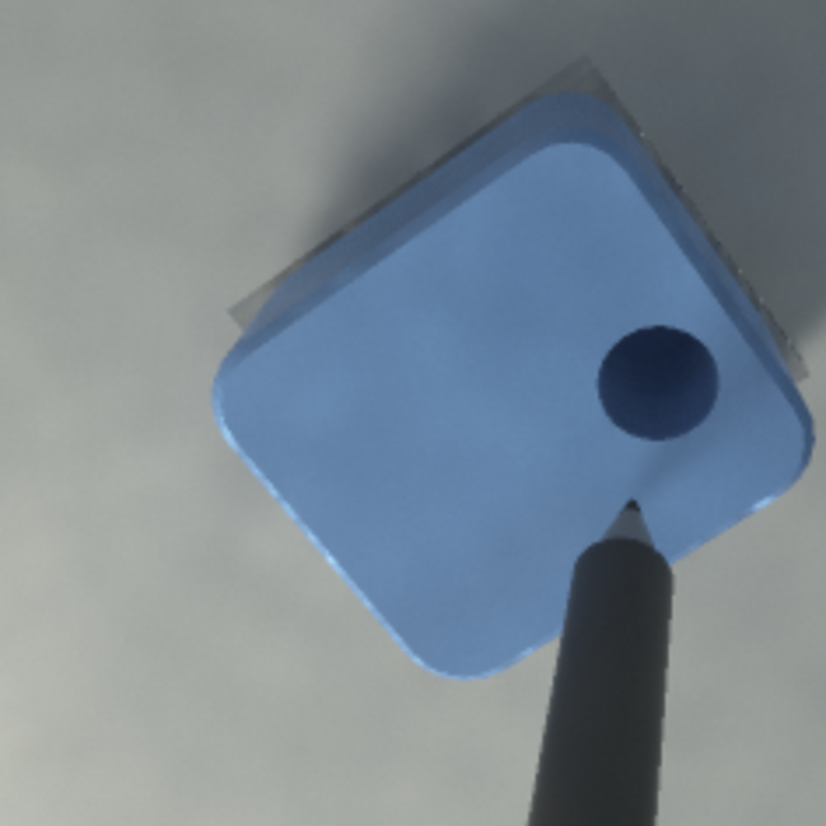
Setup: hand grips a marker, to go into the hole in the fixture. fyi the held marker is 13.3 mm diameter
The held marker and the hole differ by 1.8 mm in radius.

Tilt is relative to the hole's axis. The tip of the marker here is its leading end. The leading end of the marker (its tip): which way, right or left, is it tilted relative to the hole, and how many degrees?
Right, 9°
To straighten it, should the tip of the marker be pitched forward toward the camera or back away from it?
The tip should be pitched back away from the camera.
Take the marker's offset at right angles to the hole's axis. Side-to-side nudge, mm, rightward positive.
6 mm
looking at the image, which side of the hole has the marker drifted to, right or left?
left
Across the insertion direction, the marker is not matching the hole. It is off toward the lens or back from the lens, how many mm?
Back from the lens, 17 mm.
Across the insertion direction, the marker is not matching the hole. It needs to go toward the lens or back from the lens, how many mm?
Toward the lens, 17 mm.
